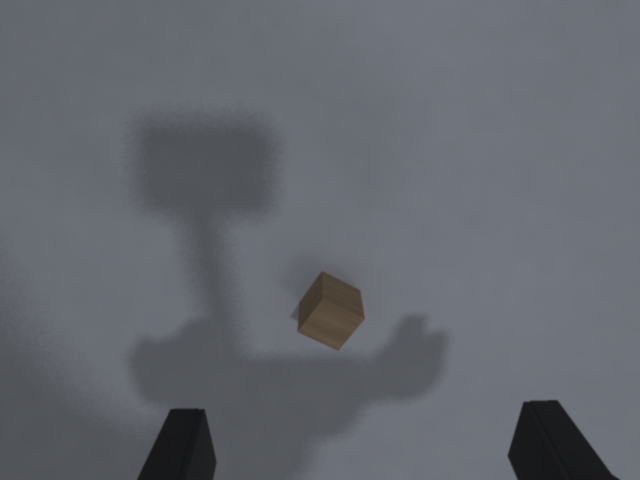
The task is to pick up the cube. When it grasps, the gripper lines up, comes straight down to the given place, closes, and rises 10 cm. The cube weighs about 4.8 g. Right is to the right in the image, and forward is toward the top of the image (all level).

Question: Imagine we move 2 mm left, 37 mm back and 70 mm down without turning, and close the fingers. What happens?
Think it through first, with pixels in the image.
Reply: Open fingertips: [250, 355] and [432, 350]
Their height above the table: 7 mm
Way in: clear.
Between the pads: nothing. They close 2 mm to the side of it.
Answer: The fingers miss it, and close on air.

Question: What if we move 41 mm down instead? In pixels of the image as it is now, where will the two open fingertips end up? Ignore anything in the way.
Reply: [235, 336] and [468, 331]

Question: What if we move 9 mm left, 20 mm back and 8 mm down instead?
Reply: [195, 456] and [462, 450]

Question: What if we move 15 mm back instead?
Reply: [217, 468] and [502, 462]

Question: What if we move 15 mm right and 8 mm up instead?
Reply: [263, 461] and [584, 453]

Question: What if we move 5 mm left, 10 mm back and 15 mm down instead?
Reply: [210, 416] and [473, 410]

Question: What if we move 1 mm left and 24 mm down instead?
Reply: [222, 371] and [480, 365]
